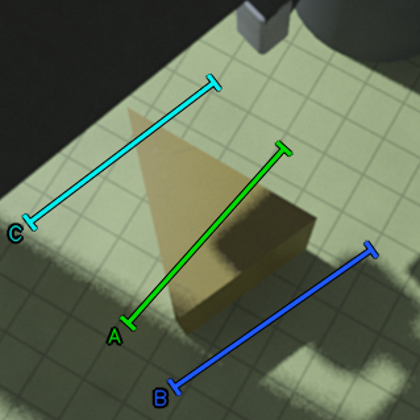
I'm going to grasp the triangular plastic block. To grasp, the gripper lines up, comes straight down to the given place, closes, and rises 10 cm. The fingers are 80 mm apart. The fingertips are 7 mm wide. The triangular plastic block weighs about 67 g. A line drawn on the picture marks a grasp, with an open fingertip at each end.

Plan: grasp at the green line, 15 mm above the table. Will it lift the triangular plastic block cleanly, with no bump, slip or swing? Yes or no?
Yes
